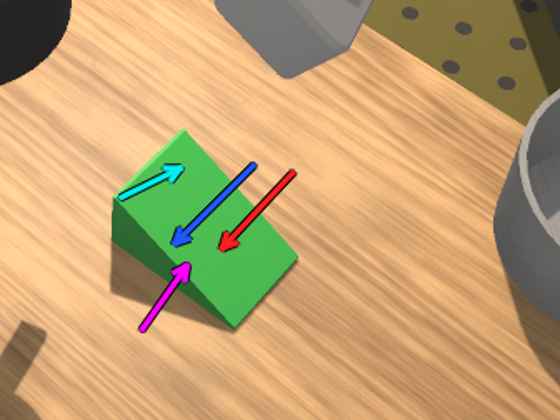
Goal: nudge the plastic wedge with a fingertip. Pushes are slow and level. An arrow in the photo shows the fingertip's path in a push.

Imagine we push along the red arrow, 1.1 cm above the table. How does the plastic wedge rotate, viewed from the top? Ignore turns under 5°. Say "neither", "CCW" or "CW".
CW
